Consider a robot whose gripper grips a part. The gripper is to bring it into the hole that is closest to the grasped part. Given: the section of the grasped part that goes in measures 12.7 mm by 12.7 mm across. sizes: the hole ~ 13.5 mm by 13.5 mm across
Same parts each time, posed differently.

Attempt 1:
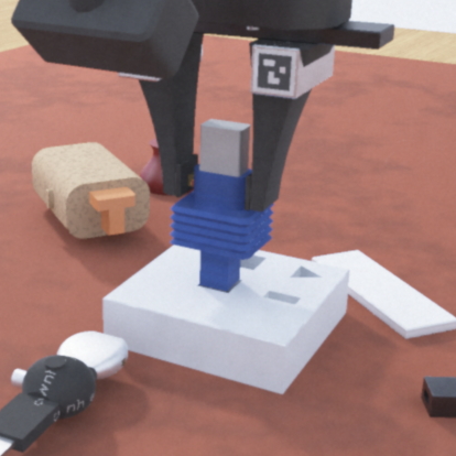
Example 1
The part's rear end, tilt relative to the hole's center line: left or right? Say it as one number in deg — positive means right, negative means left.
0.0
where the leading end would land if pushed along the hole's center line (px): (219, 282)

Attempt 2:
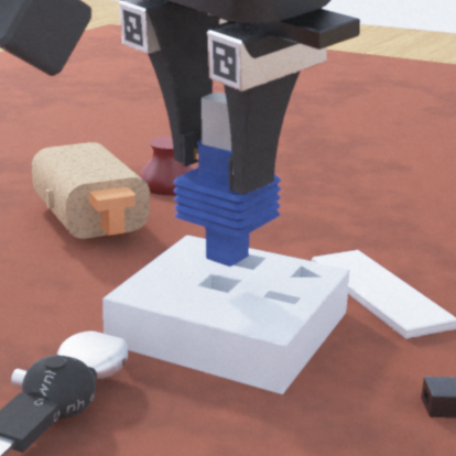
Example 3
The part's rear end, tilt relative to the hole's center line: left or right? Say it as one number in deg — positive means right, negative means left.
-2.5
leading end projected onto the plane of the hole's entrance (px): (226, 282)

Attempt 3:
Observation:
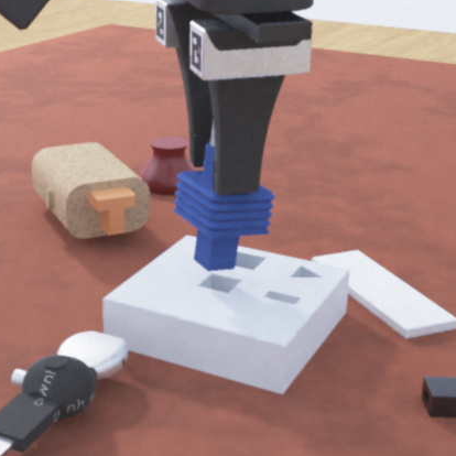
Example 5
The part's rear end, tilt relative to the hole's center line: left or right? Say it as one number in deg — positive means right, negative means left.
5.8
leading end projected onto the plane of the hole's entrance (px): (213, 281)

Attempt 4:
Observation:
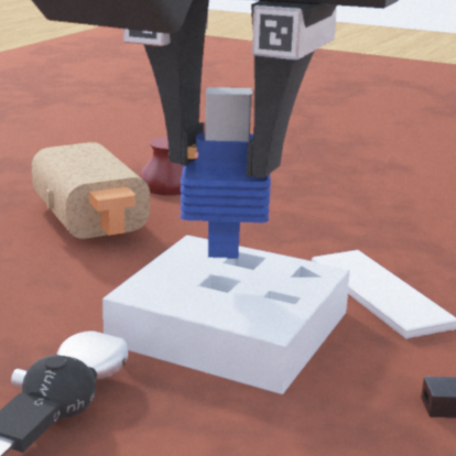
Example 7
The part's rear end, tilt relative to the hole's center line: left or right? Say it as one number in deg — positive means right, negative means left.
-0.1
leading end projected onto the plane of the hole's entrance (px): (222, 280)

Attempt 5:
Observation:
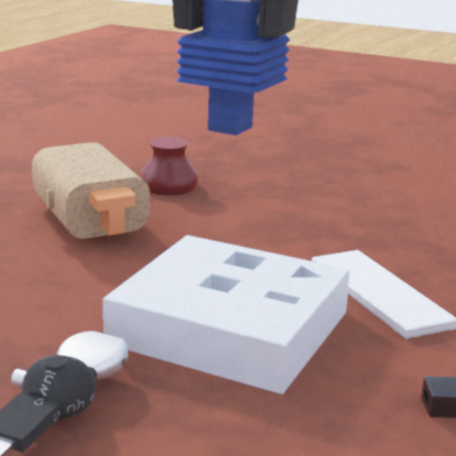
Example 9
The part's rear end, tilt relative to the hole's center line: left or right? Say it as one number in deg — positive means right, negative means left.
0.0
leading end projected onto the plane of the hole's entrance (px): (223, 284)

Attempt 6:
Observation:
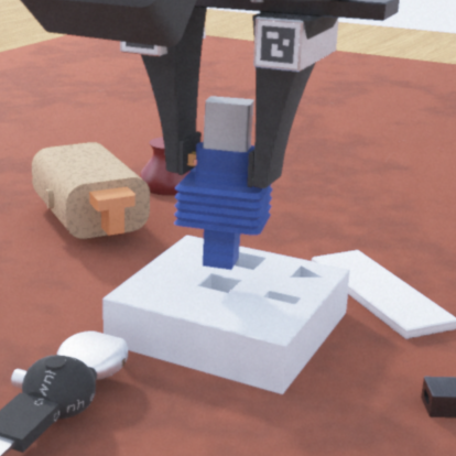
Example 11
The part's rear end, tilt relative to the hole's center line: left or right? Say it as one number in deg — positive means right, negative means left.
1.0
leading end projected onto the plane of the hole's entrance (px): (219, 283)

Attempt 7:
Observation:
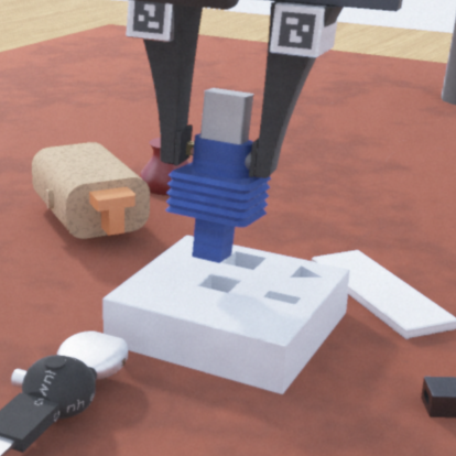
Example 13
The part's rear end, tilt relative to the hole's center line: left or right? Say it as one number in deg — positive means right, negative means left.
3.9
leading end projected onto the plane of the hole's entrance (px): (210, 282)

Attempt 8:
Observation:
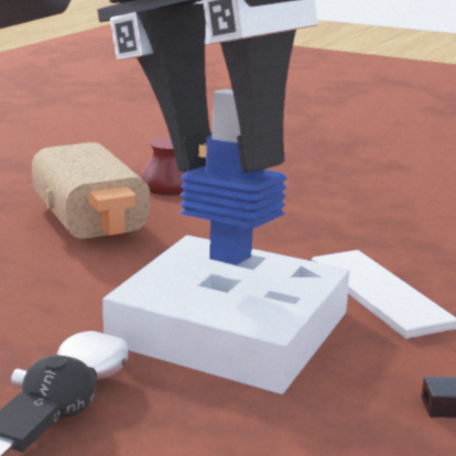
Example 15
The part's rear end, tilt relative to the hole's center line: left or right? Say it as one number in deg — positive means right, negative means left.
0.4
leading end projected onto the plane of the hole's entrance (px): (229, 285)
